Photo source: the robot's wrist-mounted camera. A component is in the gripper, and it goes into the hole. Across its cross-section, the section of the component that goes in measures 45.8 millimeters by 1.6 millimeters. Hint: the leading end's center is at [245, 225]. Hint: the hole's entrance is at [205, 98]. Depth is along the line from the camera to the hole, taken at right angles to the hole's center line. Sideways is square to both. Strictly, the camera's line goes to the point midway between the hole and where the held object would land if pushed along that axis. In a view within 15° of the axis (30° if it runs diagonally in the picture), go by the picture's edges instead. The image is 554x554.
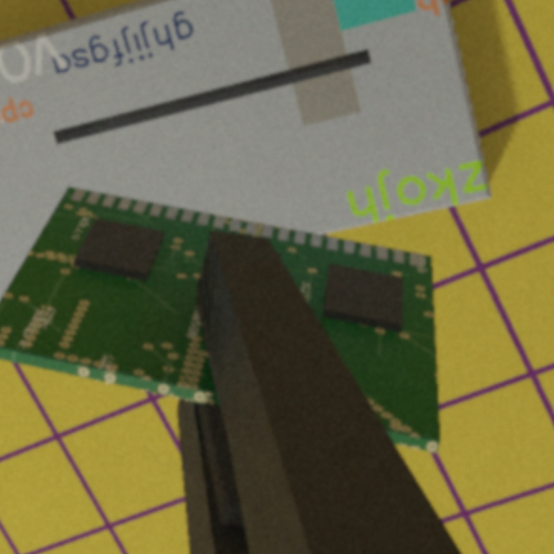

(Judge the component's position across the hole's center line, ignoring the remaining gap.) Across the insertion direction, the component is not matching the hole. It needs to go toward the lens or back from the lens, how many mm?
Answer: Toward the lens, 5.5 mm.

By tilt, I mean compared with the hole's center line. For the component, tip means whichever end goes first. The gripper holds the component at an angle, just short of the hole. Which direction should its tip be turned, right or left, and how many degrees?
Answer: Right, 3 degrees

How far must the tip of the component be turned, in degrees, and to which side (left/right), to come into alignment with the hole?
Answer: 3 degrees, right

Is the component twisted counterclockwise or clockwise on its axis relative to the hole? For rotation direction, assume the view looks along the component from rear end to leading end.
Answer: Clockwise

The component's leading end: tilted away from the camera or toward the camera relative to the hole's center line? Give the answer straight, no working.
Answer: Toward

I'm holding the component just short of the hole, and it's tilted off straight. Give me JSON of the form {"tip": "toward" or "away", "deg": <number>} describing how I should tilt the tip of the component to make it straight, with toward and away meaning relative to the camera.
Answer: {"tip": "away", "deg": 4}

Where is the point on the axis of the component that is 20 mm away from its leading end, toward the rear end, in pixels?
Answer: [226, 296]

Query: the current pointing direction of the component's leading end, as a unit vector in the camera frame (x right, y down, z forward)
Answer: [0.23, -0.44, 0.87]

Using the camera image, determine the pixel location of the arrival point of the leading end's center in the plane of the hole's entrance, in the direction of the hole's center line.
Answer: [266, 172]

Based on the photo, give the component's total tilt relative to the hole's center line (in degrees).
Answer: 5
